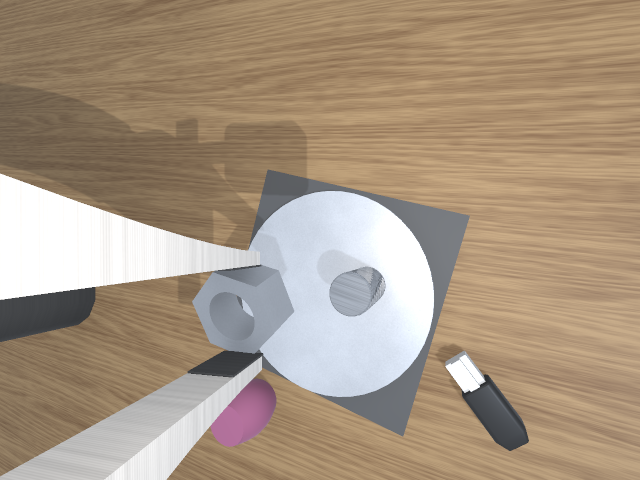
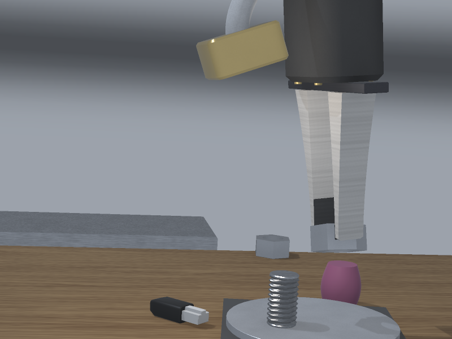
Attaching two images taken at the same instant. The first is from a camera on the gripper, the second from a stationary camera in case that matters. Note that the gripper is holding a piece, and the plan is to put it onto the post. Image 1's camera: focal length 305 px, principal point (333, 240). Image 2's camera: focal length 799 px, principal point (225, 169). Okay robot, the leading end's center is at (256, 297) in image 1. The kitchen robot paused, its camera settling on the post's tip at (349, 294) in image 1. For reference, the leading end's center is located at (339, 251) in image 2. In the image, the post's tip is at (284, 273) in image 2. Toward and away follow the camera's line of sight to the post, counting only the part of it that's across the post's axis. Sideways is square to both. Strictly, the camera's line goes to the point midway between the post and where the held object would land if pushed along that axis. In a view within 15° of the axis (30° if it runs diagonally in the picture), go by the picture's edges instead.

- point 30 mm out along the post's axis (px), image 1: (324, 308)
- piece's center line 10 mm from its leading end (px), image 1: (242, 308)
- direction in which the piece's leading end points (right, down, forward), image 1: [0.33, -0.27, 0.91]
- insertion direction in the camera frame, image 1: [0.34, 0.01, 0.94]
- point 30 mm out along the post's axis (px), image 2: (287, 228)
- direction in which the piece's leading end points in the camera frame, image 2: [0.02, 0.99, -0.16]
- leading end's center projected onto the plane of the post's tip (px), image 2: (337, 272)
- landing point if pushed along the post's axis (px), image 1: (273, 292)

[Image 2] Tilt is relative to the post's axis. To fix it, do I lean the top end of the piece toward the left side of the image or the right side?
Right side

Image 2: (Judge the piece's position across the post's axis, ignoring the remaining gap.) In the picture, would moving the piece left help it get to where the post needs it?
Yes

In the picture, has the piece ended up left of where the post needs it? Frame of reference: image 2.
No

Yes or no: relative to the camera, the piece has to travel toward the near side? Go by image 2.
Yes

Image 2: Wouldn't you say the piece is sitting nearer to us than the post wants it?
No

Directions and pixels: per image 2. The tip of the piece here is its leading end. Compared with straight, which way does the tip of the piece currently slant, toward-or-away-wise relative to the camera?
Toward the camera

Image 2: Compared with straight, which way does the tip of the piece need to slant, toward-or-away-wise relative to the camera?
Away from the camera

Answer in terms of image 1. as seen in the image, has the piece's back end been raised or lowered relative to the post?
it's been lowered.

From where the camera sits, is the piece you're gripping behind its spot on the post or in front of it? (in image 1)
Behind
